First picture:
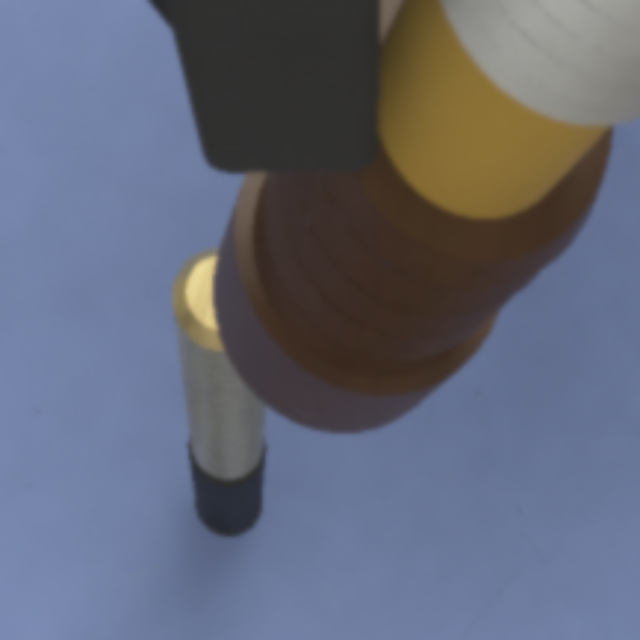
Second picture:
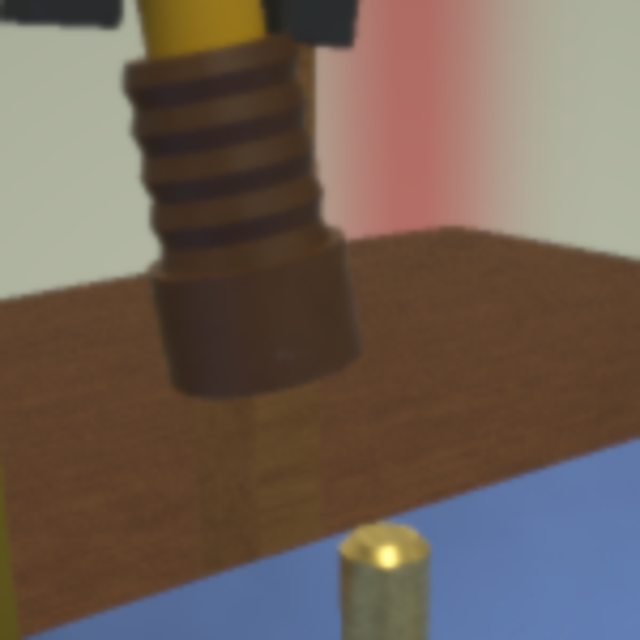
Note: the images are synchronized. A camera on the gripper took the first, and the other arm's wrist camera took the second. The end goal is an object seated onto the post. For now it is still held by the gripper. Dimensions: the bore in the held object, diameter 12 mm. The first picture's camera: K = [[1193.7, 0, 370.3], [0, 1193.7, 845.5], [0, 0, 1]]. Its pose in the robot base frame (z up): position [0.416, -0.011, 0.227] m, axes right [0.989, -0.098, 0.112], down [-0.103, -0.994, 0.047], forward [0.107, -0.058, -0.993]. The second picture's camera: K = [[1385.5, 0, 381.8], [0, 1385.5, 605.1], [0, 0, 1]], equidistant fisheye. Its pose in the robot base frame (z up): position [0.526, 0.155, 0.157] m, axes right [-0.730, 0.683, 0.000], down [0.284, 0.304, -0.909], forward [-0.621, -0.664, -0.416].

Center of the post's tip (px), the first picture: (223, 293)
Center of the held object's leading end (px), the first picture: (335, 306)
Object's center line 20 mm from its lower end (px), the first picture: (397, 218)
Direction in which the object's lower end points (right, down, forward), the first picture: [-0.26, -0.10, 0.96]
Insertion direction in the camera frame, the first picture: [-0.11, -0.05, 0.99]
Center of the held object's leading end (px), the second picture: (266, 364)
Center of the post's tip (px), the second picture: (385, 534)
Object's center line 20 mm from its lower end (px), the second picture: (234, 198)
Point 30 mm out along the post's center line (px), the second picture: (385, 289)
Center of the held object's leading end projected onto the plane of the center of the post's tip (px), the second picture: (271, 532)
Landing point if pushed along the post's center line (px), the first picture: (319, 383)

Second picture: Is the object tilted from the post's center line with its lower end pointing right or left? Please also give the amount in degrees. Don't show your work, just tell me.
9° right

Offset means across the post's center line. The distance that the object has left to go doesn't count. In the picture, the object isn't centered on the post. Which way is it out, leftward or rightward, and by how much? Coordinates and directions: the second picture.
Leftward, 13.7 mm

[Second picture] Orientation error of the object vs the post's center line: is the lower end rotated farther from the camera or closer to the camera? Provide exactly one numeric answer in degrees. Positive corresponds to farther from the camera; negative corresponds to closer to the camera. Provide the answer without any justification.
2

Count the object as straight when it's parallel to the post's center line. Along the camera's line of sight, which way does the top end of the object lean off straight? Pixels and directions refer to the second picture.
Toward the camera

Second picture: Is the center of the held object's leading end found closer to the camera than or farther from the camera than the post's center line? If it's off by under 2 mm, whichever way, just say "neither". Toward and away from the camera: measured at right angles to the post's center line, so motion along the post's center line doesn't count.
neither

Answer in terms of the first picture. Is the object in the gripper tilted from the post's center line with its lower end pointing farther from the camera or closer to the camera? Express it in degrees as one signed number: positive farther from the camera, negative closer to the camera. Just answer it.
3

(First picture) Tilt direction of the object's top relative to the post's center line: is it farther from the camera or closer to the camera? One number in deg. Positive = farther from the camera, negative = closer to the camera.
-3
